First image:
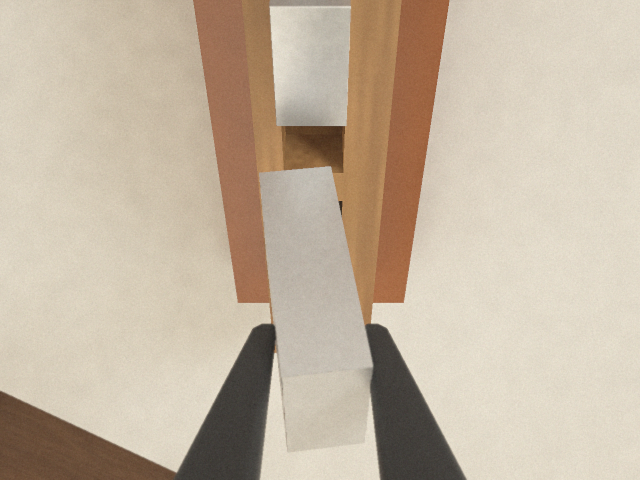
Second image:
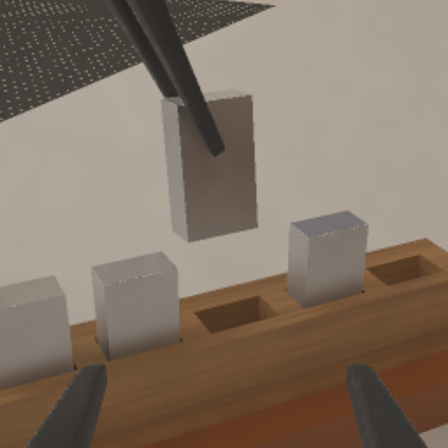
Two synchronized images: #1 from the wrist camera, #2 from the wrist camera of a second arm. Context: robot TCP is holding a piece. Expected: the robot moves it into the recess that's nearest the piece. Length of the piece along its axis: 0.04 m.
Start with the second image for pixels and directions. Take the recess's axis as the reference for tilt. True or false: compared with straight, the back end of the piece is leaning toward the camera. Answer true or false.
false

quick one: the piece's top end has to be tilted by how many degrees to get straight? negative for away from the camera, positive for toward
+7°

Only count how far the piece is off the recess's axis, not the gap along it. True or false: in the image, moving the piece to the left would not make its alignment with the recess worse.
False

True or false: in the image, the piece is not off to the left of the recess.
False

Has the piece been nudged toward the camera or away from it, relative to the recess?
Toward it

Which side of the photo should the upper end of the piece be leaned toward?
The right.

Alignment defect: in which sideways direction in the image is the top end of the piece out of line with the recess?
Left

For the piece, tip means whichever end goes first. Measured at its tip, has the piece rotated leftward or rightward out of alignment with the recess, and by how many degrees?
Rightward, 3°
